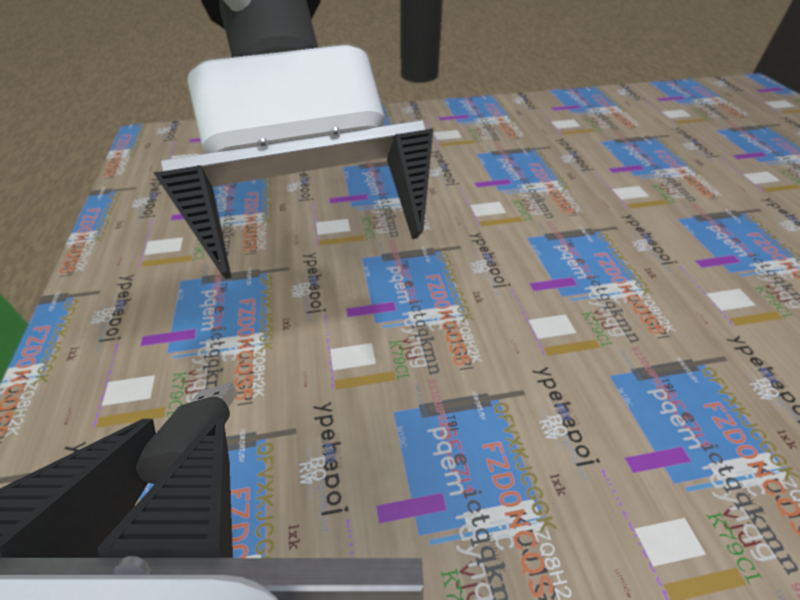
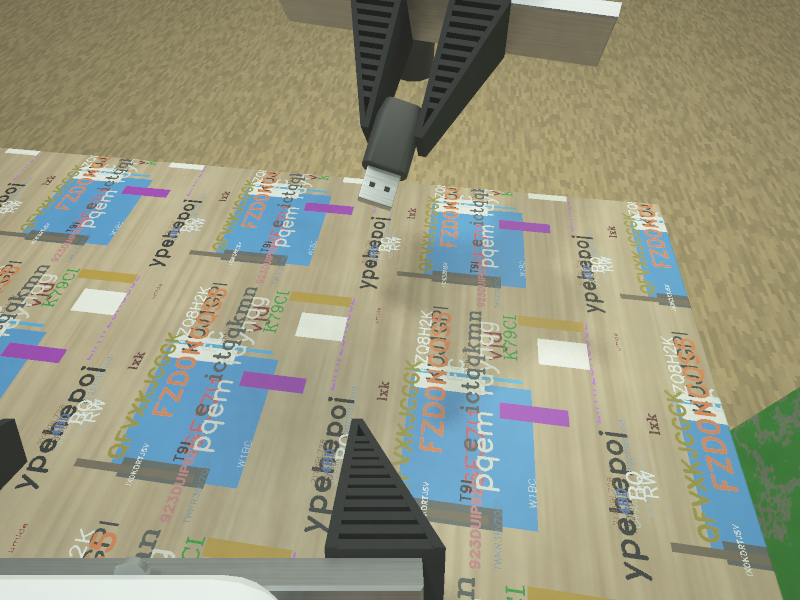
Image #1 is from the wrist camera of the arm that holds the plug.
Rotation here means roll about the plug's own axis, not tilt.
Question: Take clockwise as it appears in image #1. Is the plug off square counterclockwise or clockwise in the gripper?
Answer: Counterclockwise

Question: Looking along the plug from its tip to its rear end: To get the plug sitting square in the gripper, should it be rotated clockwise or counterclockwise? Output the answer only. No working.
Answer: Counterclockwise

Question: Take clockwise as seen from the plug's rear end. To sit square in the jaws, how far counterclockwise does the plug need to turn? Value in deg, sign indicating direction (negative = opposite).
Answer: -16.7
